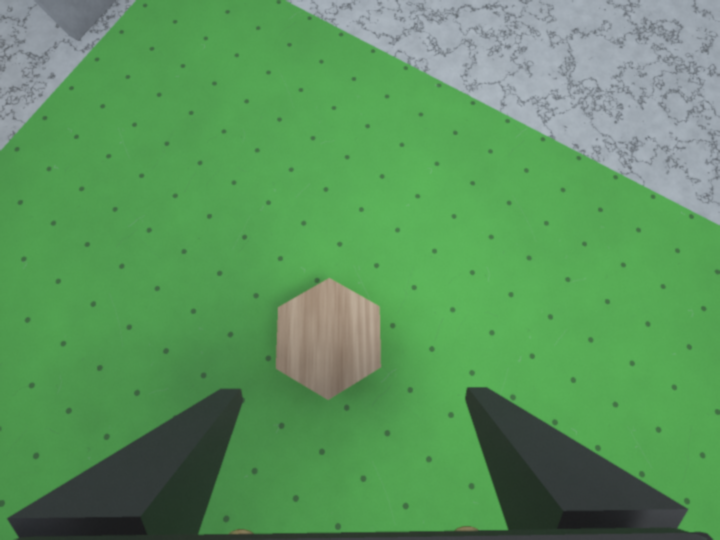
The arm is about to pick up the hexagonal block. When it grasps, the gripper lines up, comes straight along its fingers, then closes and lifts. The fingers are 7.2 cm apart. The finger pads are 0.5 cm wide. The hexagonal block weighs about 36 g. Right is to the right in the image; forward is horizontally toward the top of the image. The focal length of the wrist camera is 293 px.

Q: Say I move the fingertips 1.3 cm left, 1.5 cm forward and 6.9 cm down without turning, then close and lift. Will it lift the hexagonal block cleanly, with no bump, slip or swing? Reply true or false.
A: true

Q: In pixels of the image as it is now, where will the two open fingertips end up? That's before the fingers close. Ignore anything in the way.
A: (267, 335) and (395, 335)

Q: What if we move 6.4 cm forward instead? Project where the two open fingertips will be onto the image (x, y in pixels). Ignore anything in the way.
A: (254, 205) and (454, 206)
